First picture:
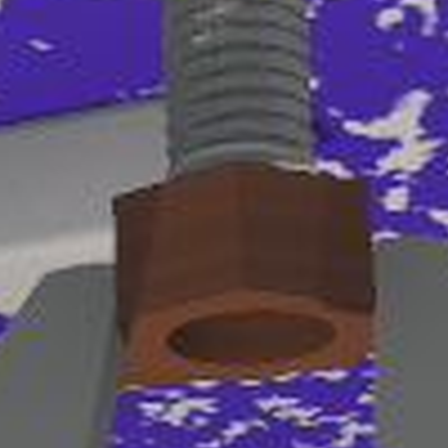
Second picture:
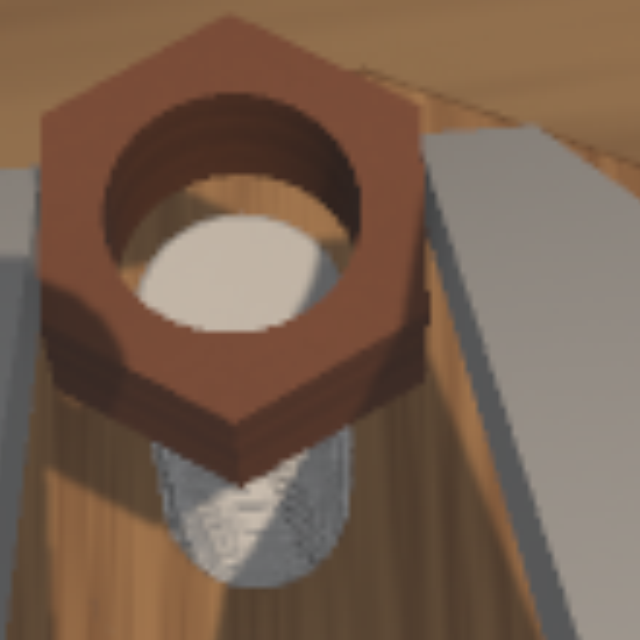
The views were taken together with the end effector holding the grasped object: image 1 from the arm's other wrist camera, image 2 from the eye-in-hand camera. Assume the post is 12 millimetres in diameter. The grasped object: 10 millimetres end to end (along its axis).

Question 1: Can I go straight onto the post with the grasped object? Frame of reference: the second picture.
Yes. It's lined up and straight, so push it straight on.
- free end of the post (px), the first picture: (242, 180)
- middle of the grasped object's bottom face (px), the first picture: (244, 214)
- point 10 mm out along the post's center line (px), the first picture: (248, 301)
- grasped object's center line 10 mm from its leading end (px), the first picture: (250, 335)
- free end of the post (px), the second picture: (240, 310)
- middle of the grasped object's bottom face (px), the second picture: (238, 287)
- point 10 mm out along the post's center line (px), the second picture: (234, 238)
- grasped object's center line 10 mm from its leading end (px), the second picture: (231, 212)
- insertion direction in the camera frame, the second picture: [0.05, 0.48, 0.88]
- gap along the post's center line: 3 mm
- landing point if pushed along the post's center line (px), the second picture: (240, 306)
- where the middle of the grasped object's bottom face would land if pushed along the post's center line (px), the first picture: (242, 182)
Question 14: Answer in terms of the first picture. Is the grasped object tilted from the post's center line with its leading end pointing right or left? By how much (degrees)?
left, 0.1°
